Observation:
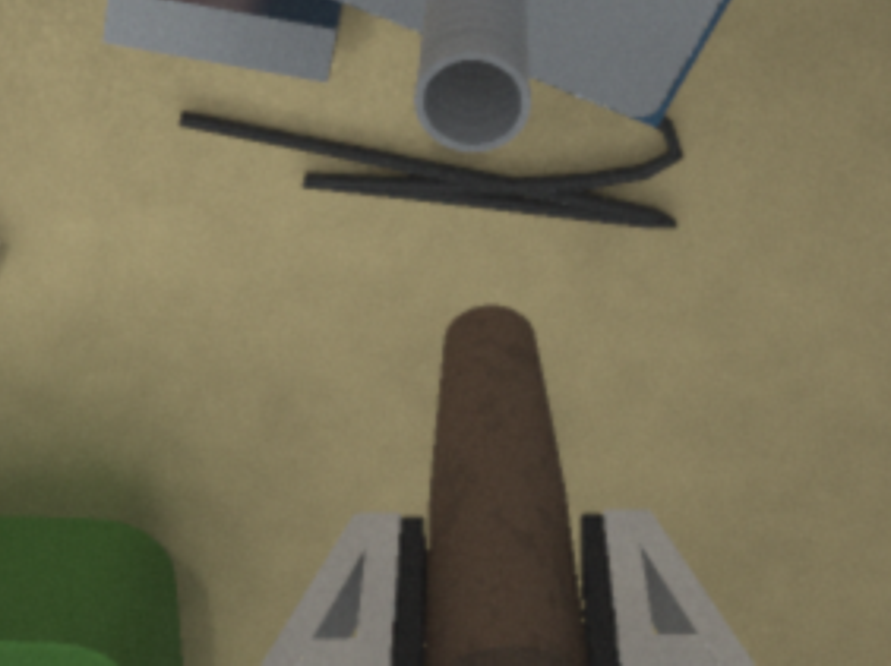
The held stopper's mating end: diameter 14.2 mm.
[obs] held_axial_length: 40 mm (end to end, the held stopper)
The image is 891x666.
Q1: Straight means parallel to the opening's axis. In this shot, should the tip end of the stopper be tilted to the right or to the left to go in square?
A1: It should be tilted to the right.

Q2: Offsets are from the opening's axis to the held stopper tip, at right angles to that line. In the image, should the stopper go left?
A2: Yes

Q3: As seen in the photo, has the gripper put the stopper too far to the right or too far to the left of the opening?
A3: It has put it too far to the right.

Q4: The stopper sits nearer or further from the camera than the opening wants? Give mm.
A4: Further, 4.3 mm.

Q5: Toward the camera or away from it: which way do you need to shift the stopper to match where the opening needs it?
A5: Toward

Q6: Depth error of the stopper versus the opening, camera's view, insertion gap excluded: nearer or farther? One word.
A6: farther
